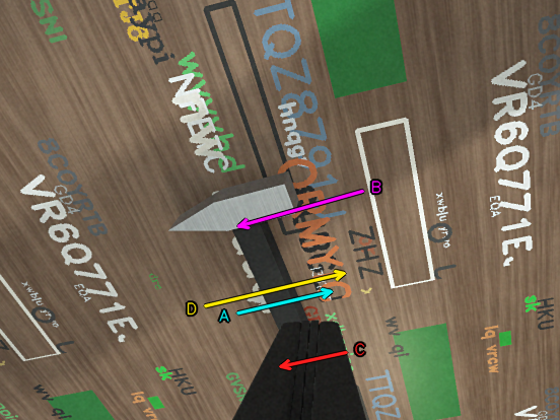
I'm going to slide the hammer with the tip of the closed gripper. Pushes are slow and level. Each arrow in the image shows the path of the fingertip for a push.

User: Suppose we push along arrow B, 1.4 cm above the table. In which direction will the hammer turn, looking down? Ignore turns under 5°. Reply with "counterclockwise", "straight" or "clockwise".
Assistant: straight
